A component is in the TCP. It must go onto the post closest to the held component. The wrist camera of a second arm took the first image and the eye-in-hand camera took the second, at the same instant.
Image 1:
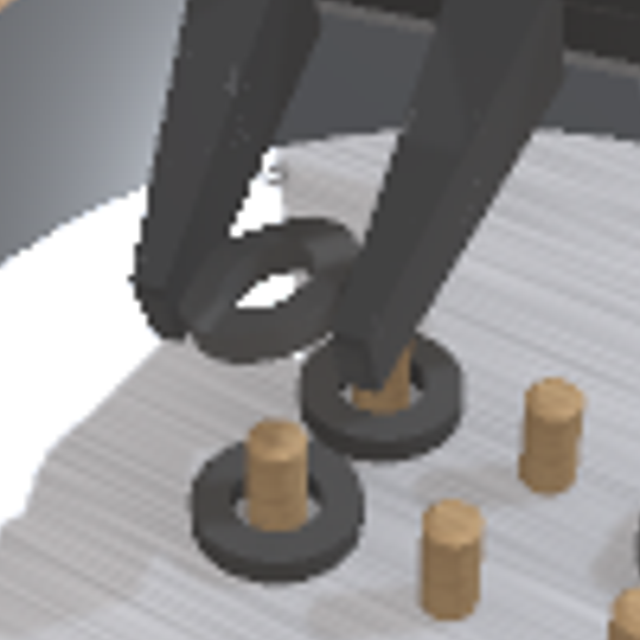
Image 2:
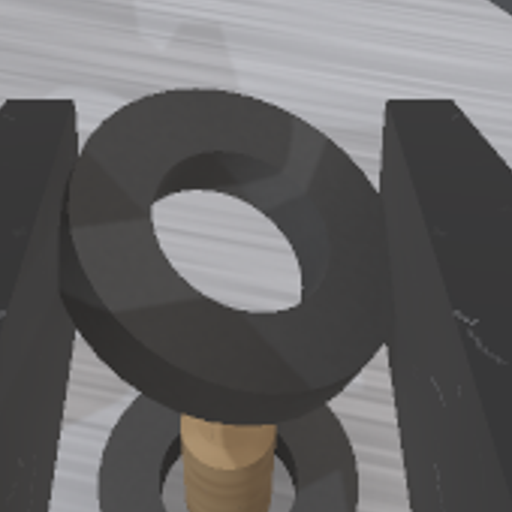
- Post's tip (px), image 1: (276, 432)
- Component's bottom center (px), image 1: (280, 304)
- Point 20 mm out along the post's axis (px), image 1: (275, 329)
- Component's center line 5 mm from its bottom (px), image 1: (268, 275)
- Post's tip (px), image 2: (228, 416)
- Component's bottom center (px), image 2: (217, 265)
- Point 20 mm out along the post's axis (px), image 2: (228, 299)
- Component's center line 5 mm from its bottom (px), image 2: (242, 229)
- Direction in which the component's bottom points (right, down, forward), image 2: [-0.36, 0.62, 0.70]
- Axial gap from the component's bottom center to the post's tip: 24.8 mm
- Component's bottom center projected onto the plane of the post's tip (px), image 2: (219, 417)
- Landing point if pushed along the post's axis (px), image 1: (281, 434)

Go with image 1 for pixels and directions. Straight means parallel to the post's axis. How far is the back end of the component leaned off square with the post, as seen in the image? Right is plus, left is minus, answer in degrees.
-19°

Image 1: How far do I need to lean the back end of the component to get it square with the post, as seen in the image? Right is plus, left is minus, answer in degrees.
19°

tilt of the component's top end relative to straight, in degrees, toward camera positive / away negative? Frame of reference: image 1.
-7°

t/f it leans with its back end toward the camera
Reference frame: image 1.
false
